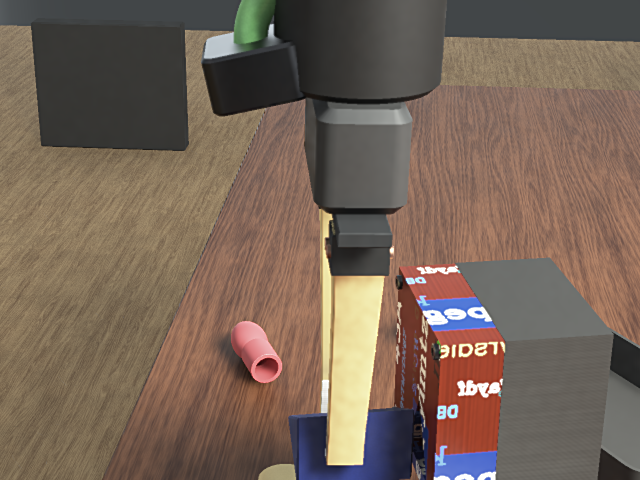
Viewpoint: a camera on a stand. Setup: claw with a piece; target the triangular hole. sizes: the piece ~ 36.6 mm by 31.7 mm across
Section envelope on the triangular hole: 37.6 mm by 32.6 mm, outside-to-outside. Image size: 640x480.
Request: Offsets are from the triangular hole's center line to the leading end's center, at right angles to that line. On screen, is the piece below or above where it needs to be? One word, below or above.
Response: above
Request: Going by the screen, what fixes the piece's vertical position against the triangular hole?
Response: Bring it lower
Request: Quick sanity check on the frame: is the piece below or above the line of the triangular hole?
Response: Above
